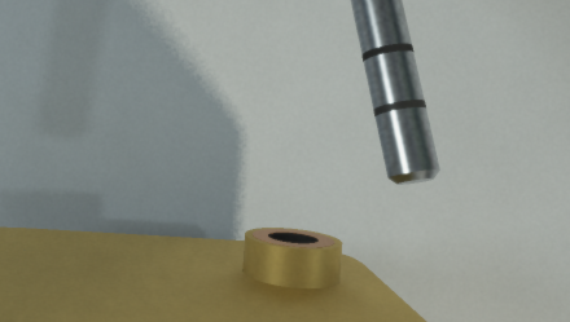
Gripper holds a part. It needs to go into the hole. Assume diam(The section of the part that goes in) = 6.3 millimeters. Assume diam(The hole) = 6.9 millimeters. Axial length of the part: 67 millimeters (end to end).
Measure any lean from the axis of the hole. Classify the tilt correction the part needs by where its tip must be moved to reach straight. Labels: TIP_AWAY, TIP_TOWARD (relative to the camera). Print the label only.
TIP_AWAY
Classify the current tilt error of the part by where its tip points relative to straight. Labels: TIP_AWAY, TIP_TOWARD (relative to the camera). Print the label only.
TIP_TOWARD
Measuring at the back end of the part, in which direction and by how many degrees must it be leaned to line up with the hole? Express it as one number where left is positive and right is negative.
-14.4°
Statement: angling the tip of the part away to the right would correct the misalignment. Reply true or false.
false
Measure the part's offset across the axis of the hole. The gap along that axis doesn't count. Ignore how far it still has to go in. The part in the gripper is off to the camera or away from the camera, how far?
To the camera, 7.8 mm.
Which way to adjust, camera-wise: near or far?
Far.
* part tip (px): (415, 181)
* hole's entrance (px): (293, 238)
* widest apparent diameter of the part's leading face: 37 px
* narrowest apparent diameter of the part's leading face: 3 px
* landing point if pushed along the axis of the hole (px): (409, 264)
